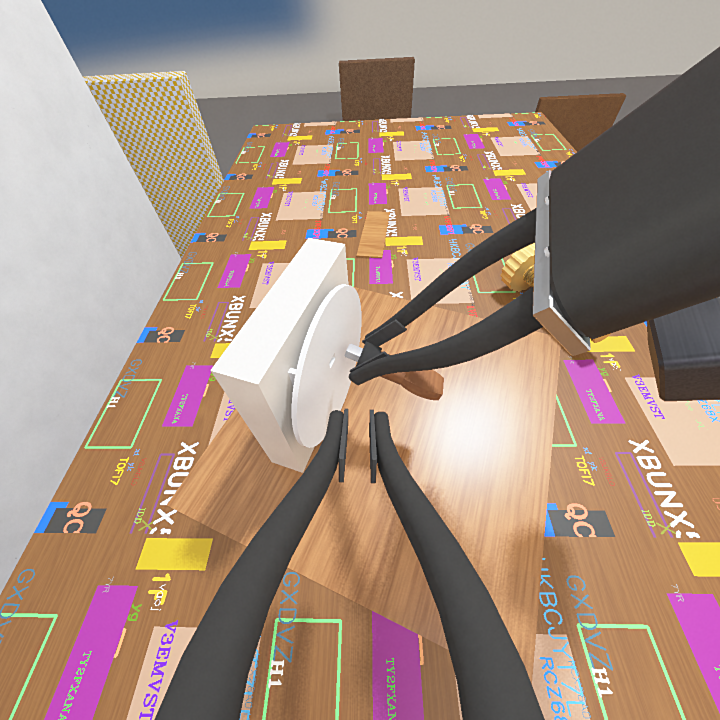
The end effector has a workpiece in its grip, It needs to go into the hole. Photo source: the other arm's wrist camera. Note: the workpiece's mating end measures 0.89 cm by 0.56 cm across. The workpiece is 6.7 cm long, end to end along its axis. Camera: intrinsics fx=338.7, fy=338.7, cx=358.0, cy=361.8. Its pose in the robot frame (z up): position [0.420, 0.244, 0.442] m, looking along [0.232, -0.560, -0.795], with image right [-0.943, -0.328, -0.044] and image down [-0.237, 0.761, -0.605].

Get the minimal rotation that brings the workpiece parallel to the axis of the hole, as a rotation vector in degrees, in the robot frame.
[0, 16, -1]
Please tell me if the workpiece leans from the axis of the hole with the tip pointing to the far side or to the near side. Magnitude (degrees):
Near side, 14 degrees
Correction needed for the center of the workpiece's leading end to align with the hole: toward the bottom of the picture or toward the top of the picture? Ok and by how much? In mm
Down, 8.9 mm
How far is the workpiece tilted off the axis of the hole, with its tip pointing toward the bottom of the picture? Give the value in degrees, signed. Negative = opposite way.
-9
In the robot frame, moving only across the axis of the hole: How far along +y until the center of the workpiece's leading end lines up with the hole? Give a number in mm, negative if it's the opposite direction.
8.1
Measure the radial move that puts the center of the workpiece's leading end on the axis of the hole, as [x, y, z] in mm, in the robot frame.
[0.0, 8.1, -4.0]
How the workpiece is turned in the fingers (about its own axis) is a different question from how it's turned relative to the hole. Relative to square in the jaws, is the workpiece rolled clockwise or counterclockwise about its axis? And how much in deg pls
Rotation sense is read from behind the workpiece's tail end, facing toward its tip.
Hard to tell from this view: probably between 32 degrees clockwise and 3 degrees counterclockwise. A closer look or another angle would help.
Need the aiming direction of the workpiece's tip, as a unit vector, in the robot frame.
[0.96, 0.02, 0.28]
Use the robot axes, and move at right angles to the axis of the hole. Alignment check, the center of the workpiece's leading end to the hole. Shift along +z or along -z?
-z
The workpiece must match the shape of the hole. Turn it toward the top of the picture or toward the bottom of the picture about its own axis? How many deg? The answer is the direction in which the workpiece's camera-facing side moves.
Unclear from this view: somewhere between 2 degrees down and 37 degrees down. A closer look or another angle would help.
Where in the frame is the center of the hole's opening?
x=332, y=360
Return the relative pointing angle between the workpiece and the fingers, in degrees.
66 degrees
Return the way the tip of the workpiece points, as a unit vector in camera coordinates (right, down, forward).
[-0.92, -0.38, -0.01]
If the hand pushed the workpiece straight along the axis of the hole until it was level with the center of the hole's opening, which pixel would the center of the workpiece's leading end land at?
x=336, y=347
